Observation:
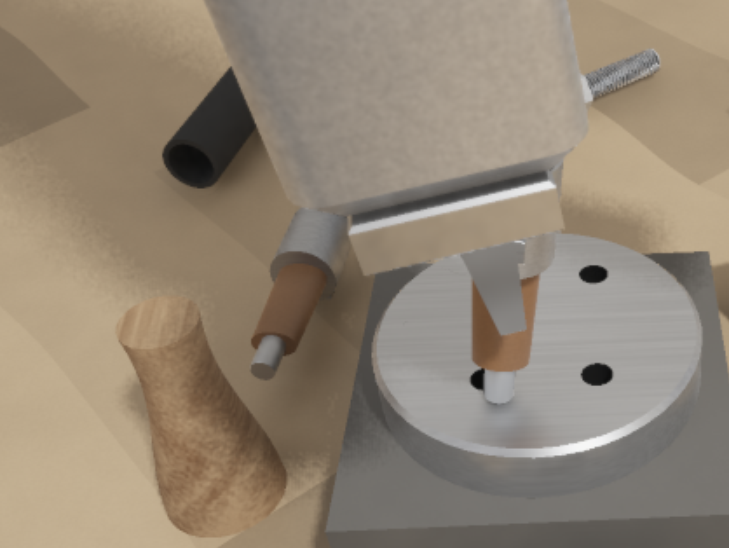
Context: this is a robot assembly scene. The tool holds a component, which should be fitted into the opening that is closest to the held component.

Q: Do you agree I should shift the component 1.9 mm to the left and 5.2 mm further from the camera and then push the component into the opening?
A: No. Tilt the component's back end 8° to the left, pivoting on its lower end. Then make that move, and guide it straight in.
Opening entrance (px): [486, 379]
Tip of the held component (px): [498, 393]
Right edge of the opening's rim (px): [502, 376]
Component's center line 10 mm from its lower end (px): [501, 353]
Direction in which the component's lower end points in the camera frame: [-0.11, 0.76, 0.64]

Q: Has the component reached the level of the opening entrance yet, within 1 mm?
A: Yes
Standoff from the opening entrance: 0.7 mm
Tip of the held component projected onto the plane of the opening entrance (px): [498, 396]
